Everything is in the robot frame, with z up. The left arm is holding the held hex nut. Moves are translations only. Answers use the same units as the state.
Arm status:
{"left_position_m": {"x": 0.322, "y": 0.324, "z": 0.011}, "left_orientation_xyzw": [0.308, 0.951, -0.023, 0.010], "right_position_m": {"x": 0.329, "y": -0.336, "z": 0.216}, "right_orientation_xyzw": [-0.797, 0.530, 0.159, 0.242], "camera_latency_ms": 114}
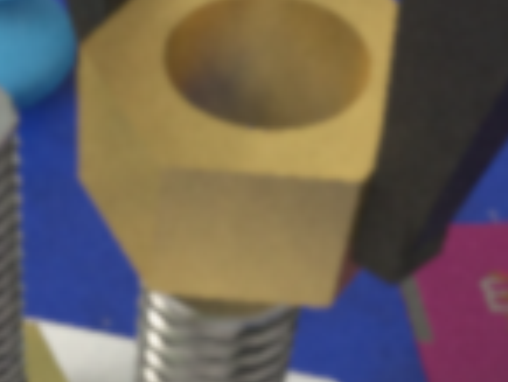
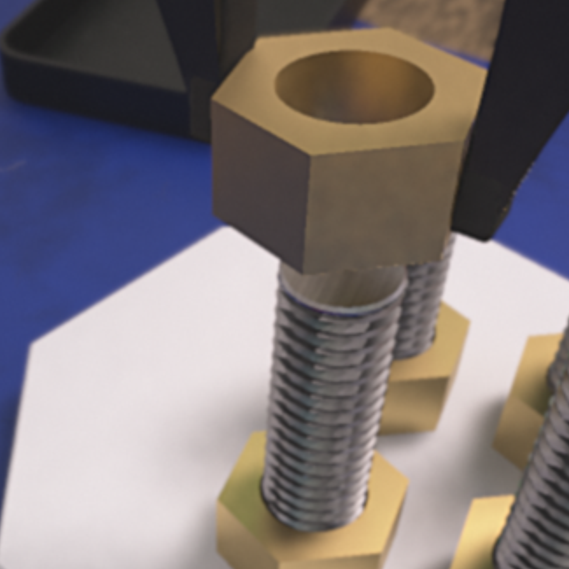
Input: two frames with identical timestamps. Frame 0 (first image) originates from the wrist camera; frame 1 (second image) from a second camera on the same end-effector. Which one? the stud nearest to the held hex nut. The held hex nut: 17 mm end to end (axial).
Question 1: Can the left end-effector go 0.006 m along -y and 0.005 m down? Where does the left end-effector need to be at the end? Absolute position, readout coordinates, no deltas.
{"x": 0.322, "y": 0.318, "z": 0.006}

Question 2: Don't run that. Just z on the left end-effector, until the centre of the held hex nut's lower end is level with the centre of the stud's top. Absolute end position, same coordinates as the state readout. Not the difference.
{"x": 0.322, "y": 0.324, "z": 0.000}
